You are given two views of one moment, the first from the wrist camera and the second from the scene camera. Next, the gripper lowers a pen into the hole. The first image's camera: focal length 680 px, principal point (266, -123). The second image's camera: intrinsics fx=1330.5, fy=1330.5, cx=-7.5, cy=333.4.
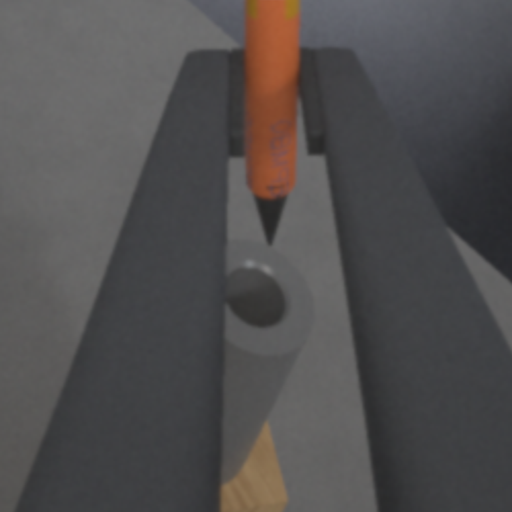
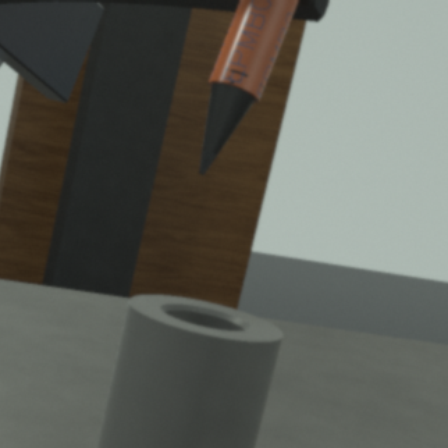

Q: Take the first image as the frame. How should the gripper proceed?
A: Swing the pen's top 18° right and 7° farther from the camera, pivoting on its leading end. Move the pen 9 mm farther from the camera. Then guide it straight in.
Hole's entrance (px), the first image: (256, 292)
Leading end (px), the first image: (270, 244)
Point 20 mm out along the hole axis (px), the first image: (292, 213)
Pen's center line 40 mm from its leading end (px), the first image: (271, 36)
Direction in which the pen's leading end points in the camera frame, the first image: [-0.01, 0.95, 0.31]
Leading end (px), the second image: (201, 173)
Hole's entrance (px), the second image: (205, 317)
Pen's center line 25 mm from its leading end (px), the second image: (260, 23)
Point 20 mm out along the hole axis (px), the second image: (235, 188)
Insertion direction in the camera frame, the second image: [-0.18, 0.95, 0.25]
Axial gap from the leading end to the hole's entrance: 20 mm
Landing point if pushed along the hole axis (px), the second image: (172, 299)
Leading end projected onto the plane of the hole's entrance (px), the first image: (232, 328)
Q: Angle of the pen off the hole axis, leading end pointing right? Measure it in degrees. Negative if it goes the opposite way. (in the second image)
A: -8
